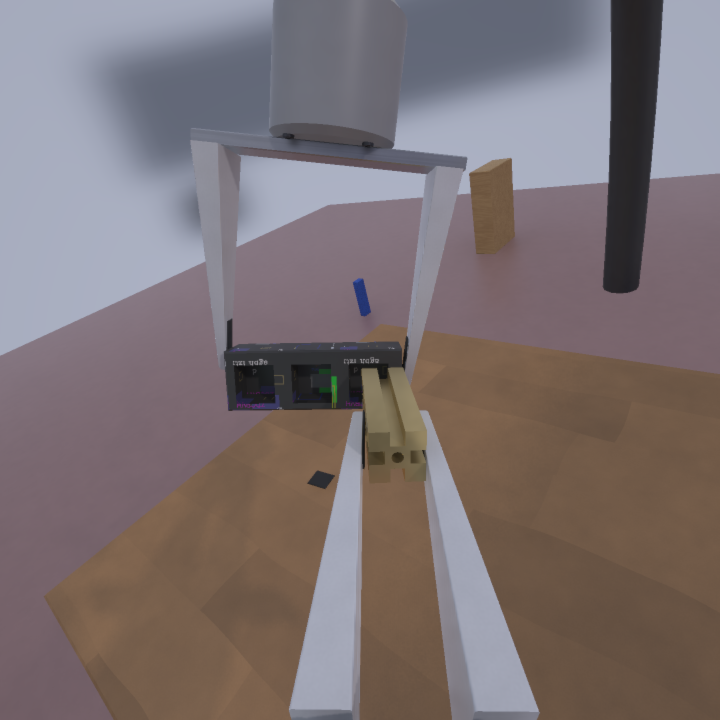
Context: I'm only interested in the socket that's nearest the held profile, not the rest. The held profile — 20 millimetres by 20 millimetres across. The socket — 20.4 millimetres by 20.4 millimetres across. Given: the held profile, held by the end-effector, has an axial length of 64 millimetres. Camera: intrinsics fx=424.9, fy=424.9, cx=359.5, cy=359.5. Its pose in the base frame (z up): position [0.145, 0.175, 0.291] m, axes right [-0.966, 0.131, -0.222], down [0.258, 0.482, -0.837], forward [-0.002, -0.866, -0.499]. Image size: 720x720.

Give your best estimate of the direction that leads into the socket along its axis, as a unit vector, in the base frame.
[-0.07, -0.94, -0.34]
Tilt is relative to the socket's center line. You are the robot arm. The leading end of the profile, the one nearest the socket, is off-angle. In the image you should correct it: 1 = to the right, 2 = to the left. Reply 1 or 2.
1
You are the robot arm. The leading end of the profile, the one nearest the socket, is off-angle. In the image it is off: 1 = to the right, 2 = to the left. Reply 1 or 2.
2
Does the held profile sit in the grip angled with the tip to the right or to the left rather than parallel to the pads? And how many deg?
Left, 4°
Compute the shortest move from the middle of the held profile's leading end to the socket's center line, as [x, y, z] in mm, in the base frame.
[6.5, -0.9, 1.2]
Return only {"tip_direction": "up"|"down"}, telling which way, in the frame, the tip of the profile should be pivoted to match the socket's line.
{"tip_direction": "down"}
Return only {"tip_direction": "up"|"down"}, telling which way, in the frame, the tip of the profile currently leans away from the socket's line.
{"tip_direction": "up"}
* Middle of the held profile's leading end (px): x=382, y=387
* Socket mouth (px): x=368, y=383
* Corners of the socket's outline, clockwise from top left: x=348, y=363, x=388, y=363, x=388, y=402, x=349, y=402
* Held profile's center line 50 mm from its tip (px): x=393, y=437
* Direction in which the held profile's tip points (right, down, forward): [-0.03, -0.32, 0.95]
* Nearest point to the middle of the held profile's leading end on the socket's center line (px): x=368, y=387
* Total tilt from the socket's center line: 9°
